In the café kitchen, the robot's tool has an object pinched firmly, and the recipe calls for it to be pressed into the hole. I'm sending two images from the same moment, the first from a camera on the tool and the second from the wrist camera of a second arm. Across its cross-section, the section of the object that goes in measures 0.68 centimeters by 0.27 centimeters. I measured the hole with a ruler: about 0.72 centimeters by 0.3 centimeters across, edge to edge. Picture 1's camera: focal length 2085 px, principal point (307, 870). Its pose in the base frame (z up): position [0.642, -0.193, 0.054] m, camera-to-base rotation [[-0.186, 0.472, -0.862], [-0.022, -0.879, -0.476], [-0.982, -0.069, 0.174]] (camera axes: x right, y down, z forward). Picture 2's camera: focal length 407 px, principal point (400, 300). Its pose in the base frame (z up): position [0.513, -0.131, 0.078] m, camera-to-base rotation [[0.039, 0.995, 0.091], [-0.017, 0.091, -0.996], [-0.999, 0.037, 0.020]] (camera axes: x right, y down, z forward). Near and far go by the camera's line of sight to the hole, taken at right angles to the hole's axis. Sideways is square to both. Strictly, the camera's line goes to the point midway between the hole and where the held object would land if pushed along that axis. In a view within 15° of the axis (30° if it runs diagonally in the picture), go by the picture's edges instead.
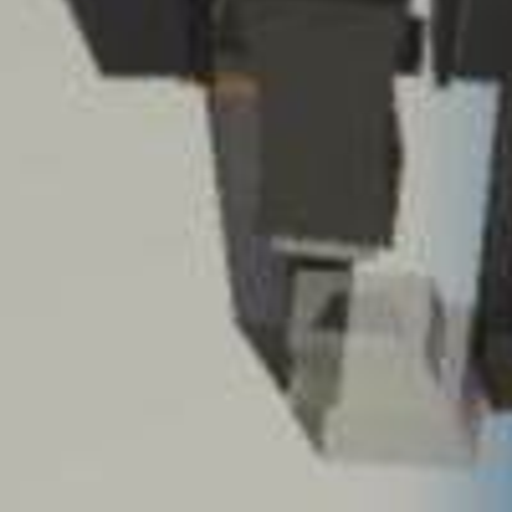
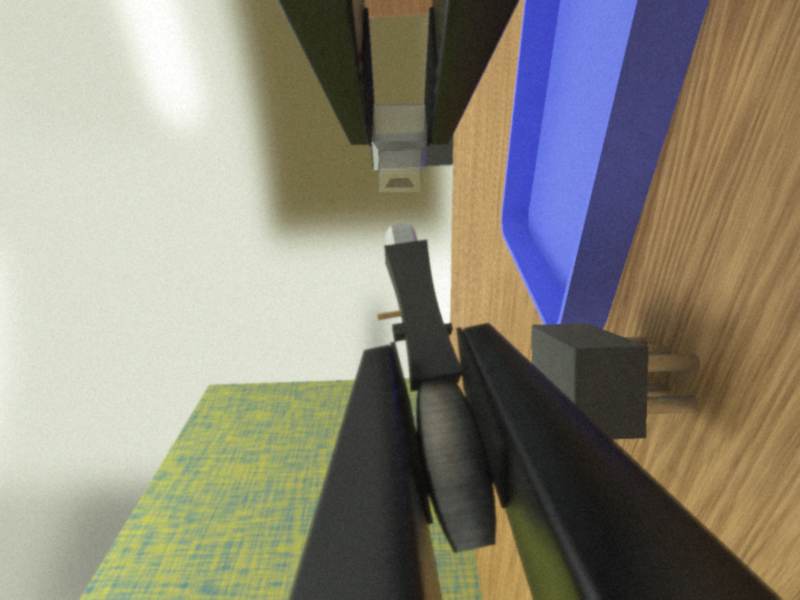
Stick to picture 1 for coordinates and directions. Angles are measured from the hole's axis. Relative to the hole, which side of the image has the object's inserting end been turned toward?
Left
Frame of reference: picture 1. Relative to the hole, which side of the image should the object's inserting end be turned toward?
Right
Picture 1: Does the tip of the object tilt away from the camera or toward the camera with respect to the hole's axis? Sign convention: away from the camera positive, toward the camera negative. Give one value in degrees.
3.9
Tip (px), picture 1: (327, 237)
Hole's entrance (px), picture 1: (360, 311)
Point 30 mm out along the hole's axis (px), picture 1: (277, 119)
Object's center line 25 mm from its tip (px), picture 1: (327, 44)
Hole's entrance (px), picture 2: (399, 183)
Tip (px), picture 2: (400, 227)
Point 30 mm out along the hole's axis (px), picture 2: (400, 293)
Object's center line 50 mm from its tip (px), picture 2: (456, 469)
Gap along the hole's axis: 13 mm
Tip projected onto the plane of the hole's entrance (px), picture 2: (399, 183)
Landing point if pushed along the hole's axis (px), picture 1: (360, 312)
